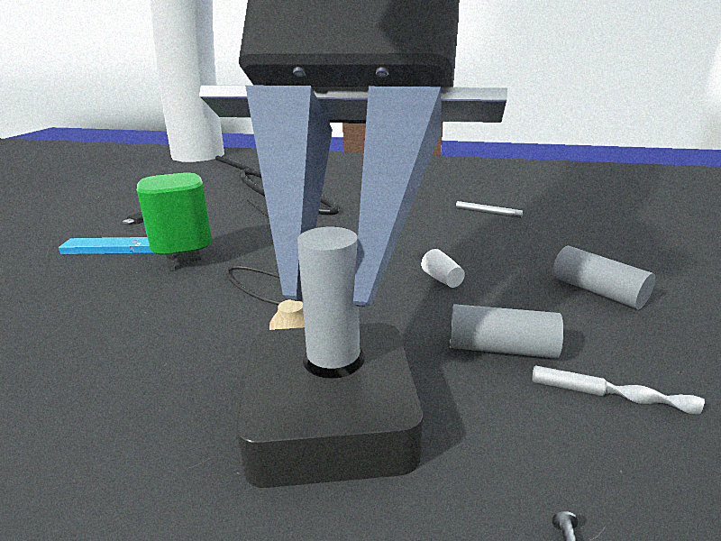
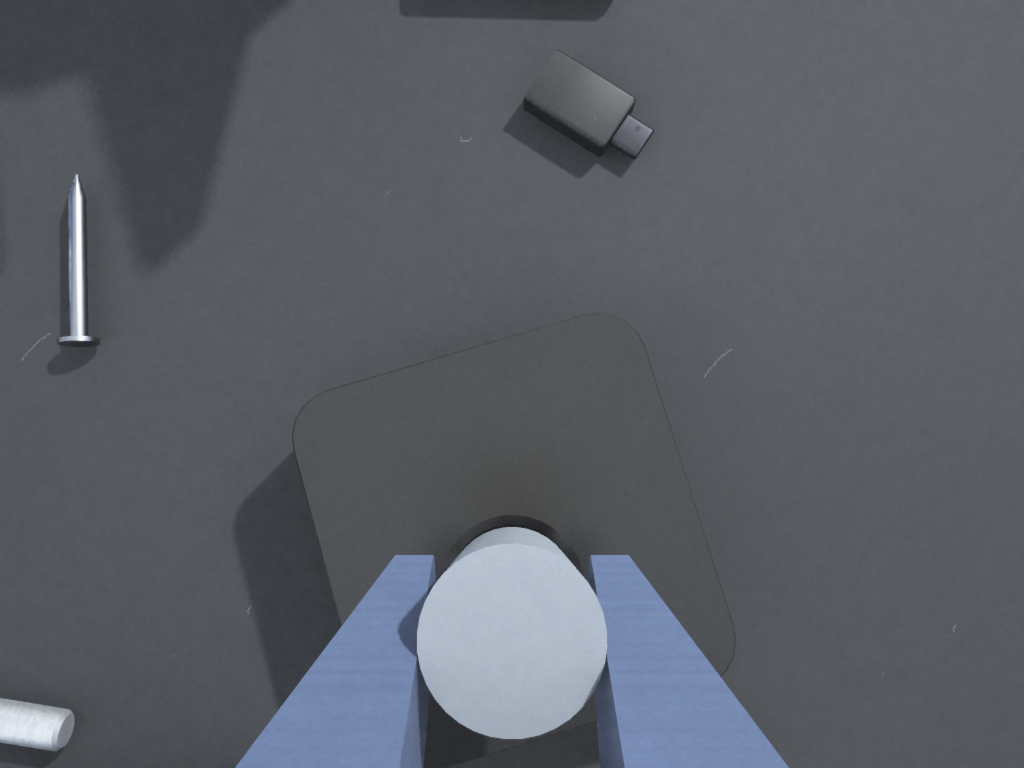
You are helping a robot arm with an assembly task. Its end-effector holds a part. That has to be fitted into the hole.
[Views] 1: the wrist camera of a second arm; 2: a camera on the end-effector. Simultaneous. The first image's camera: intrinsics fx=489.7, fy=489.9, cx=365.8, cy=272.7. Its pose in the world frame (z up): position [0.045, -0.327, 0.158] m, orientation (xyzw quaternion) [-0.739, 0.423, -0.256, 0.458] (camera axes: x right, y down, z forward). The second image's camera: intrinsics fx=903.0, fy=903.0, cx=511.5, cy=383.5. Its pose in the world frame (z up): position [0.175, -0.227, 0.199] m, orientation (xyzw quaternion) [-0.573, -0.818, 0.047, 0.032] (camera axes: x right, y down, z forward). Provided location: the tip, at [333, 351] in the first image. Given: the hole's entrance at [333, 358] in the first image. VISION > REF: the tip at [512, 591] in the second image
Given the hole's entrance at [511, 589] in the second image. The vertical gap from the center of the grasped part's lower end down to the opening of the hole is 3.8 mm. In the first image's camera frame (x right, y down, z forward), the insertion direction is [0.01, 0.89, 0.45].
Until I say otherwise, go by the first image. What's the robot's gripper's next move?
It's lined up and straight, so slide it straight in.
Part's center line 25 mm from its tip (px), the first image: [330, 303]
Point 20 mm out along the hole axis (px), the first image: [332, 321]
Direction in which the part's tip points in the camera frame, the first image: [0.01, 0.89, 0.45]
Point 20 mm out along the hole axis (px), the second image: [511, 602]
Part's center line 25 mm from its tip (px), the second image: [512, 609]
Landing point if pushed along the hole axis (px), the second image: [512, 589]
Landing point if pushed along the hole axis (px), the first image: [333, 358]
